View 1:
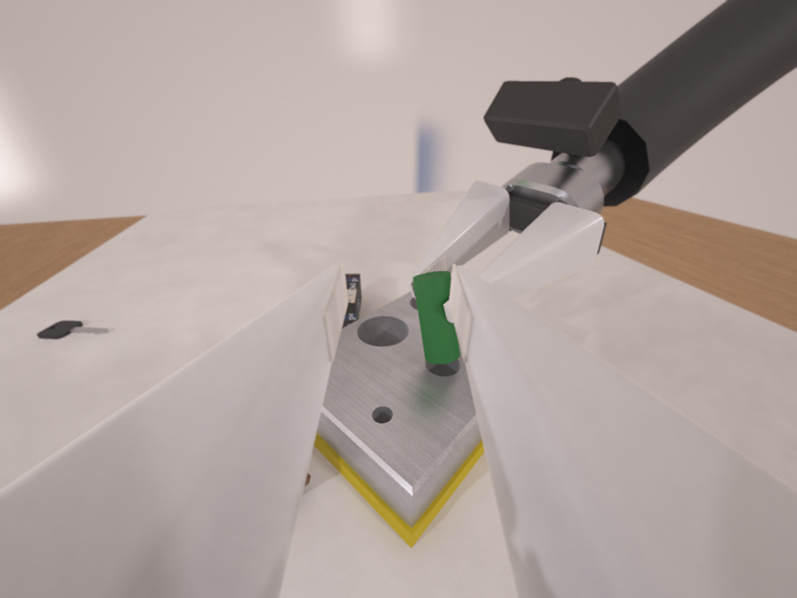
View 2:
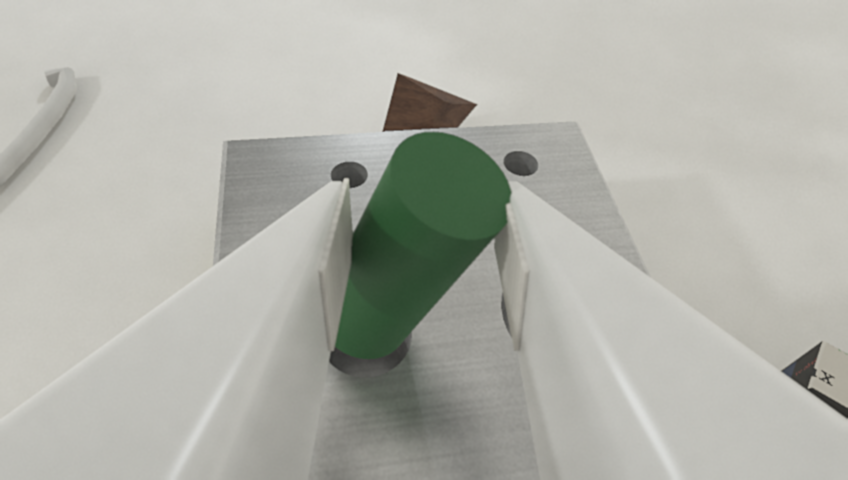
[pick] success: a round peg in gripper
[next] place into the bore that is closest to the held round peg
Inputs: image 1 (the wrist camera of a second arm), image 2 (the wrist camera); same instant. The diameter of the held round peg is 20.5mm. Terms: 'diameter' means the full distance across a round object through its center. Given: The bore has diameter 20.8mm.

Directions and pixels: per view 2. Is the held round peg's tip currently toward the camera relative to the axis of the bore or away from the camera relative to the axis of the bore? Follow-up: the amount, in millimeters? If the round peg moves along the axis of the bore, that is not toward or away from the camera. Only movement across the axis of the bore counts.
1.2 mm away

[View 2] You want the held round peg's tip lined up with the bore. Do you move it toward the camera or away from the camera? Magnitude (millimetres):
1.2 mm toward

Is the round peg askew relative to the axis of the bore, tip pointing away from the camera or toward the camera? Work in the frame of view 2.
away

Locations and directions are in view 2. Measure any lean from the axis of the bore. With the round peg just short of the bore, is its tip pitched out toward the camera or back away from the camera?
Back away from the camera

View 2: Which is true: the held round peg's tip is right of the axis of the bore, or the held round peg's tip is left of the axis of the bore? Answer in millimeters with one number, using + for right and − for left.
-0.2

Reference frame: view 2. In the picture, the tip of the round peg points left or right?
left
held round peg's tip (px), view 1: (442,355)
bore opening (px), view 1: (442,363)
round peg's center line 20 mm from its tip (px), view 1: (438,323)
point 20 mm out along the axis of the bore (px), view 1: (444,336)
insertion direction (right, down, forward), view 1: [0.00, 0.86, 0.50]
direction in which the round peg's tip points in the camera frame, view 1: [0.16, 0.96, 0.25]
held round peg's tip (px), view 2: (364,314)
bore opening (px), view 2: (366,334)
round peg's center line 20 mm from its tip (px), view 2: (394,270)
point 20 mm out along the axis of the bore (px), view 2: (364,286)
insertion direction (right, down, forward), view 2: [-0.07, 0.60, 0.80]
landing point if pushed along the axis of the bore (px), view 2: (365,329)
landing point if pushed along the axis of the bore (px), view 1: (441,365)
